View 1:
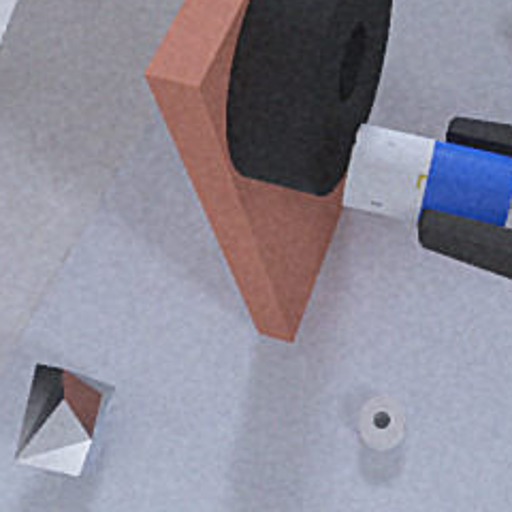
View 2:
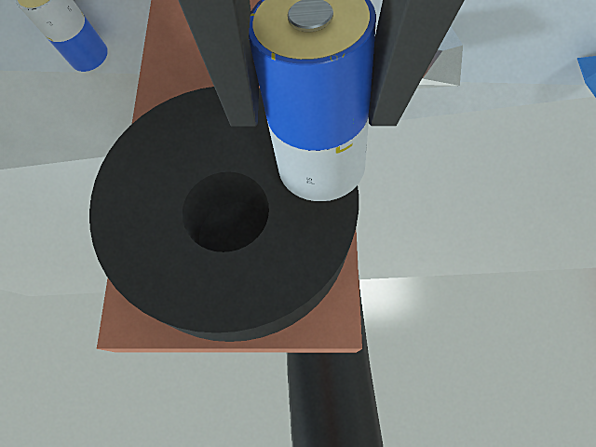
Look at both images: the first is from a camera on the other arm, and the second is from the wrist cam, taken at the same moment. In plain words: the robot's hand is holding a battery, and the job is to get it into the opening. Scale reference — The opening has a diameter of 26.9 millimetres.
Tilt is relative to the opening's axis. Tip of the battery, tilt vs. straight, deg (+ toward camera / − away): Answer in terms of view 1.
9°

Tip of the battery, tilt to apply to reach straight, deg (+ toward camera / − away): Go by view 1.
-9°

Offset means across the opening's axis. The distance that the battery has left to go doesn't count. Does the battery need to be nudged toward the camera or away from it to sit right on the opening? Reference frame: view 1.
Away from it

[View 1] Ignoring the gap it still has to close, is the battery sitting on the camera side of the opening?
Yes

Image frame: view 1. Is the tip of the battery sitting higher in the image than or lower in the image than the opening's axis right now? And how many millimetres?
lower, 31.3 mm

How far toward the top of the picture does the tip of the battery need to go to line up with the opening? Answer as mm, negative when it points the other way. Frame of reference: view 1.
+31.3
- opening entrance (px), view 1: [352, 62]
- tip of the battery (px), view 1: [351, 163]
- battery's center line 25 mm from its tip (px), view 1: [429, 181]
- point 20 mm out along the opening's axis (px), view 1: [412, 76]
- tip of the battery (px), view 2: [321, 165]
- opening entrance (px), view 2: [225, 210]
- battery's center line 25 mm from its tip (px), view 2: [317, 106]
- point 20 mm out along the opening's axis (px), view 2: [214, 182]
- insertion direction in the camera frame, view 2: [0.00, 0.35, 0.94]
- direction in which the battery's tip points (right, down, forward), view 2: [0.09, 0.47, 0.88]
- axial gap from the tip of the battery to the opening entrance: 8.7 mm
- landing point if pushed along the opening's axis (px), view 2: [320, 178]
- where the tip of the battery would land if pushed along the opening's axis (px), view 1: [325, 157]

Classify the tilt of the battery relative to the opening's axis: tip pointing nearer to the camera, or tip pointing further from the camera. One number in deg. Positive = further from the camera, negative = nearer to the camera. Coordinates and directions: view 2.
-8

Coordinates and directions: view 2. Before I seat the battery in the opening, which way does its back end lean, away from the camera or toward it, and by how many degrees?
Away from the camera, by 8 degrees.

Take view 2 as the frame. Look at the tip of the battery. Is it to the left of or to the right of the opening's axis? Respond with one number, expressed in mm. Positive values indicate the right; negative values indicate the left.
+30.8

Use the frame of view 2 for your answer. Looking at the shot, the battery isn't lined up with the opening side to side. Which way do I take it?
Left
